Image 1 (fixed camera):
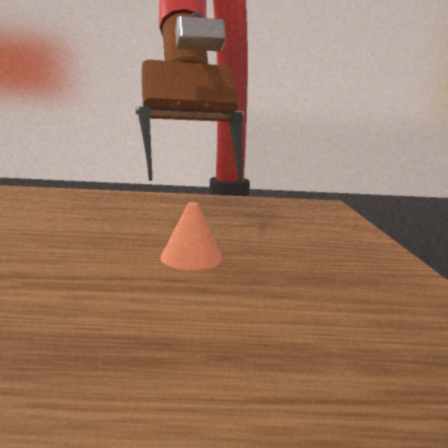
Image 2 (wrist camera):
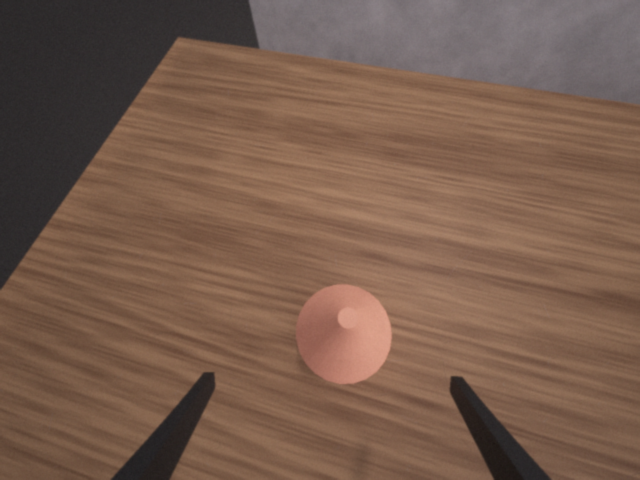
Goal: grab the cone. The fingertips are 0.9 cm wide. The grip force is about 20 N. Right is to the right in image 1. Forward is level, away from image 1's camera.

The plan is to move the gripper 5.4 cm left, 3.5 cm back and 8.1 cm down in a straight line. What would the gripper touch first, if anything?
The cone
